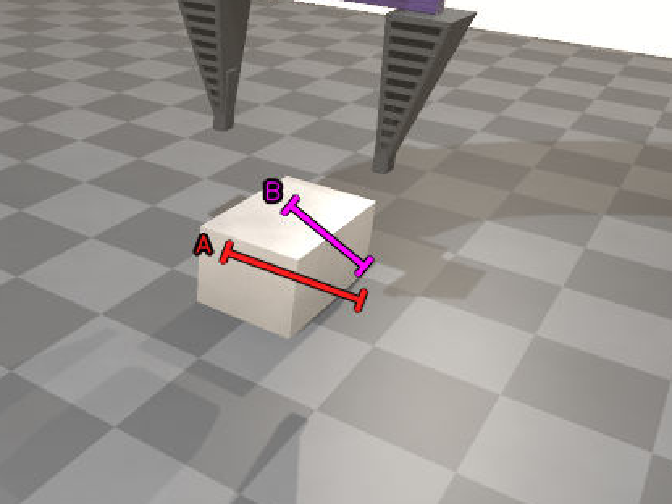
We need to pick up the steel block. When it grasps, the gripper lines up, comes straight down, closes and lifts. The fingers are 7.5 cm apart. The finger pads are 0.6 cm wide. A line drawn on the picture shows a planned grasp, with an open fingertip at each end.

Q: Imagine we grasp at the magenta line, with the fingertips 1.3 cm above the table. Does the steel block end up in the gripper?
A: No
